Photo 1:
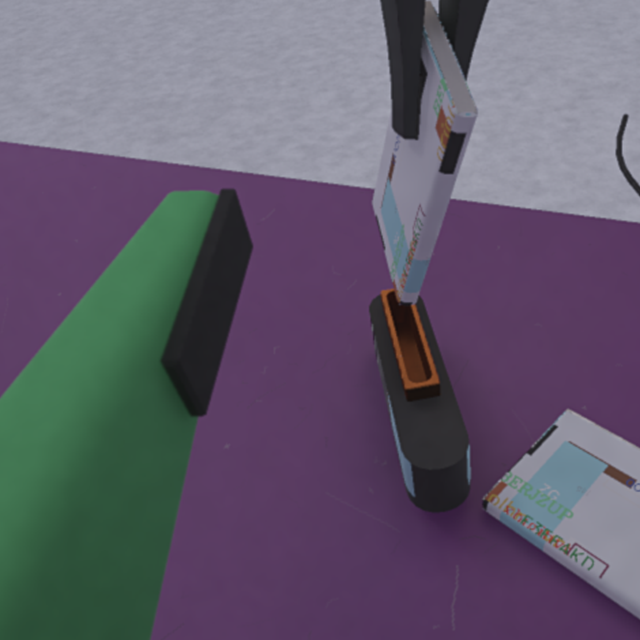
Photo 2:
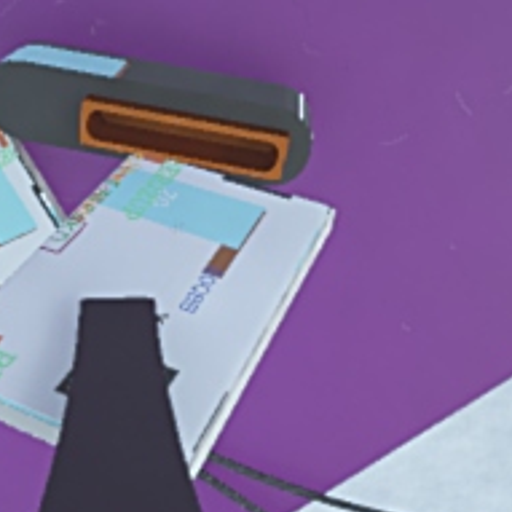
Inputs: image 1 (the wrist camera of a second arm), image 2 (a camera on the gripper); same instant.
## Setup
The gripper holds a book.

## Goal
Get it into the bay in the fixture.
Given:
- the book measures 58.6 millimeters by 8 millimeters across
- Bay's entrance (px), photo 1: (407, 332)
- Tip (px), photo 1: (393, 250)
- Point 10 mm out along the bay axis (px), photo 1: (405, 314)
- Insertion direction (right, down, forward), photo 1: [0.08, 0.76, 0.64]
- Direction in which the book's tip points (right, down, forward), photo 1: [-0.19, 0.59, 0.79]
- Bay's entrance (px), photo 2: (181, 141)
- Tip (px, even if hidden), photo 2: (227, 188)
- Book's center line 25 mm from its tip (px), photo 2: (189, 238)
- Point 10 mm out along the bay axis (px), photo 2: (176, 152)
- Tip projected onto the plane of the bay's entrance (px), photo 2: (235, 150)
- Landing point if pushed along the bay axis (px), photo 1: (399, 308)

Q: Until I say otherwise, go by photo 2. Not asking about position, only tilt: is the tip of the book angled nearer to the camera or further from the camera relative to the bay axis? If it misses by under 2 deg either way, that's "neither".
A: Nearer

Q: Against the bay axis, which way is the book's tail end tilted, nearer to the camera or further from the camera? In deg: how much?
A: 15 deg further

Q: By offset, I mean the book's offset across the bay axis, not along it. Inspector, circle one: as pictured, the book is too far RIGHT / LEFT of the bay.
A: Right

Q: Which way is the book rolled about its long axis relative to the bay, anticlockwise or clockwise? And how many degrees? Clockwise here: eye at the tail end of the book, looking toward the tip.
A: 3 deg anticlockwise

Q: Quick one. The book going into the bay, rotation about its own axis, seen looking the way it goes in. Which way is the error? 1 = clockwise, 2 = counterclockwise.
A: 2

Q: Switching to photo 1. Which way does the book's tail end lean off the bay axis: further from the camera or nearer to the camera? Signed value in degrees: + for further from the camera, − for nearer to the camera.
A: -15

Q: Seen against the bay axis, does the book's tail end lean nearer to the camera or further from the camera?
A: Nearer
